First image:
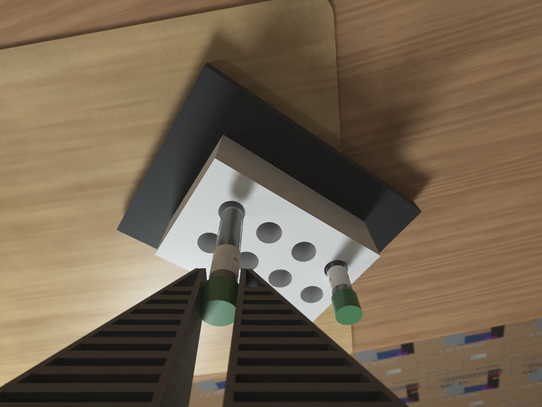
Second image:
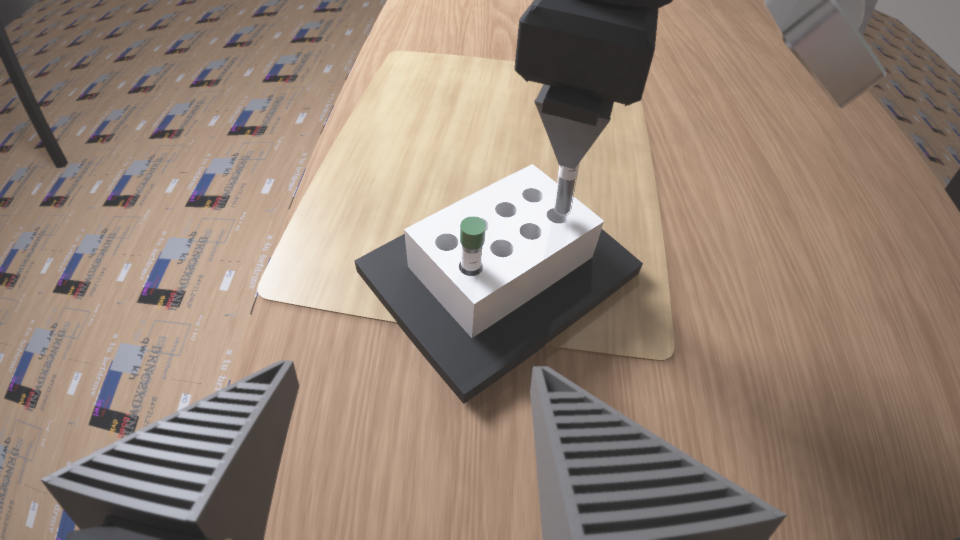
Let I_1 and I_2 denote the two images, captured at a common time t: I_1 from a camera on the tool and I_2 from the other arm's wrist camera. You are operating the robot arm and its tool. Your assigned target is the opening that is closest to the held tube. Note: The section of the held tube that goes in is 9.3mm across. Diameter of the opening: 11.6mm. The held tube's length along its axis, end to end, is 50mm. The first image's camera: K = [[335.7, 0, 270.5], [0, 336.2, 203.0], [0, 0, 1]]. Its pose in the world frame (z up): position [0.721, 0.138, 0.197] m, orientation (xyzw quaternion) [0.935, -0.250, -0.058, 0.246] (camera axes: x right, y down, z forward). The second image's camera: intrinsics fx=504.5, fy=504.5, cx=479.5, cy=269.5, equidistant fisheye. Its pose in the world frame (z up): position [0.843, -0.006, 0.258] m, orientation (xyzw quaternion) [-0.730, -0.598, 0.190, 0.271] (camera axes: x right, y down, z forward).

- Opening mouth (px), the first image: [231, 212]
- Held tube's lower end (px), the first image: [232, 215]
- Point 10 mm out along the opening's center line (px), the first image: [229, 225]
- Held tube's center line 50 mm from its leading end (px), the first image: [218, 313]
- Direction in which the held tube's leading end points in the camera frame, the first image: [-0.02, -0.53, 0.85]
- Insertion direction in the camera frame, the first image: [-0.02, -0.49, 0.87]
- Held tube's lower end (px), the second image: [562, 210]
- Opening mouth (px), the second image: [557, 215]
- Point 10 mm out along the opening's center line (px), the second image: [560, 201]
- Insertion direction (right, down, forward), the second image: [-0.05, 0.62, 0.78]
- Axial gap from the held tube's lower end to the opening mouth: 5.4 mm
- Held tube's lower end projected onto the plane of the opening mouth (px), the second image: [560, 217]
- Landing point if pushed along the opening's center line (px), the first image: [233, 208]

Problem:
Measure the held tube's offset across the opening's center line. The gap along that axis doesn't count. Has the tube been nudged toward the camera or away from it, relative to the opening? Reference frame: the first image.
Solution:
Toward it

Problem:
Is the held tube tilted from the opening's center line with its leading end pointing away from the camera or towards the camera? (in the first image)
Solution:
Towards

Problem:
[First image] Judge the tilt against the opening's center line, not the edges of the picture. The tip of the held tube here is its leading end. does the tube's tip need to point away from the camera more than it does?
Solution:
yes
